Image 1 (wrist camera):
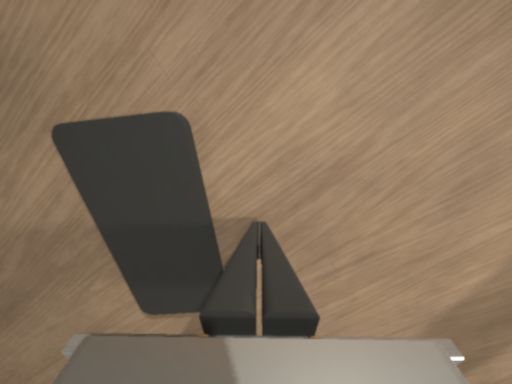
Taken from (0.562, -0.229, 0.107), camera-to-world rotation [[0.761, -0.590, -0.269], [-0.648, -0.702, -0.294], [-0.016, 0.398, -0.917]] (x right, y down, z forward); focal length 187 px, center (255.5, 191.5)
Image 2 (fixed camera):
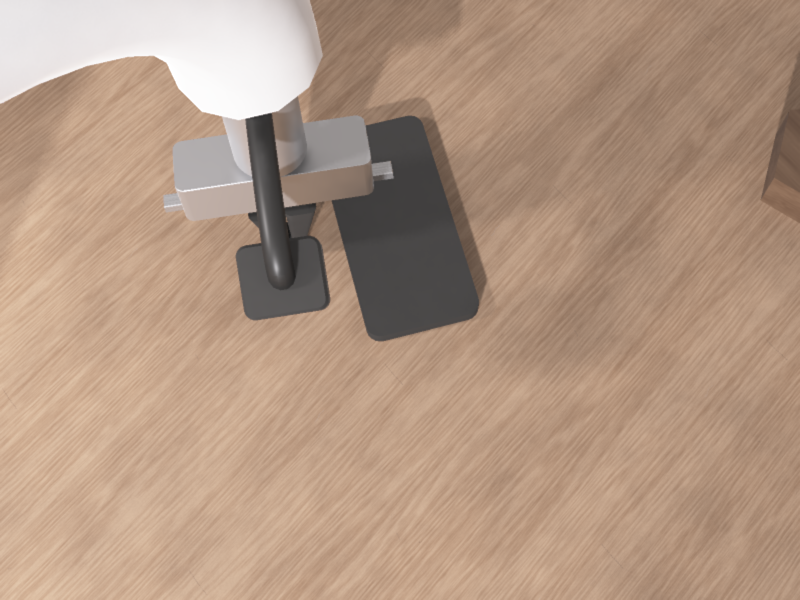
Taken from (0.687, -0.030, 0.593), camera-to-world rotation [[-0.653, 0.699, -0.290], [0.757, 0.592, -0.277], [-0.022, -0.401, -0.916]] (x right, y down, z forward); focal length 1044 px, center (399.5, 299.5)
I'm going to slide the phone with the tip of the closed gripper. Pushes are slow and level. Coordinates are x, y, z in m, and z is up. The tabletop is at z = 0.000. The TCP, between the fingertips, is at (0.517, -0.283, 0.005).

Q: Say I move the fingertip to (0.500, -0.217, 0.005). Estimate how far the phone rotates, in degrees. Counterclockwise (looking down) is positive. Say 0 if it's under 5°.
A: 18
